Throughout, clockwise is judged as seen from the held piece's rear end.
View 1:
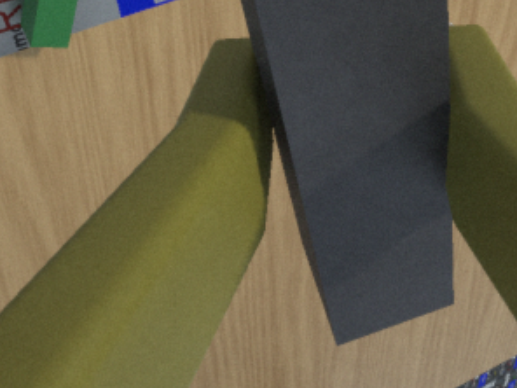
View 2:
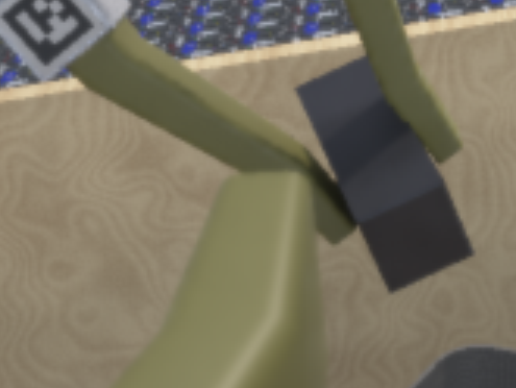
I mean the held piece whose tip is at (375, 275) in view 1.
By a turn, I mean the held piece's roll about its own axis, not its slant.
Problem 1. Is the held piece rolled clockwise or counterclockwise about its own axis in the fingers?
Counterclockwise
